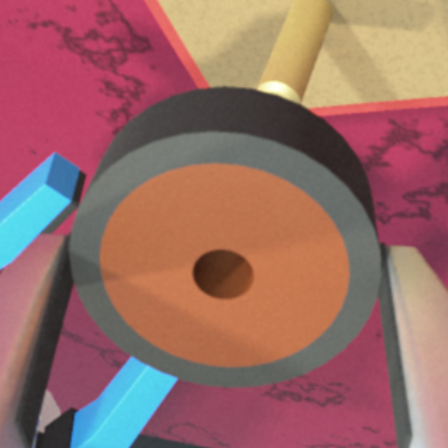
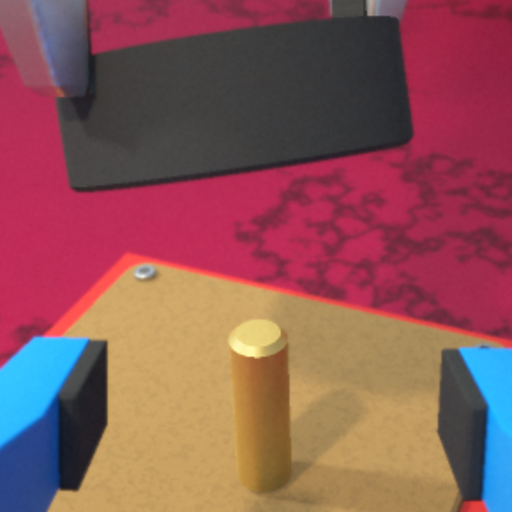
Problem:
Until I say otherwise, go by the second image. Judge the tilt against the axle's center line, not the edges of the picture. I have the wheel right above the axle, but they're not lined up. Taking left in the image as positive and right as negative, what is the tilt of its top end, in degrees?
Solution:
6°
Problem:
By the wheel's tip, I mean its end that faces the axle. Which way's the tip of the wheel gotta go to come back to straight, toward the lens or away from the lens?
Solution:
Away
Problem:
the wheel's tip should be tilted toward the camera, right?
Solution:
no
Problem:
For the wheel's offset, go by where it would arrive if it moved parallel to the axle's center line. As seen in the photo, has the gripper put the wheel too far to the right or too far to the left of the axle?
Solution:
It has put it too far to the left.
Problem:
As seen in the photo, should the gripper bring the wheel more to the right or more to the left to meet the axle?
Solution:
It should bring it more to the right.
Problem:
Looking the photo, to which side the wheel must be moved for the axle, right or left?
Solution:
Right
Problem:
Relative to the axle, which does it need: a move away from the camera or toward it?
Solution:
toward
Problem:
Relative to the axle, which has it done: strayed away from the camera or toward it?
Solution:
away
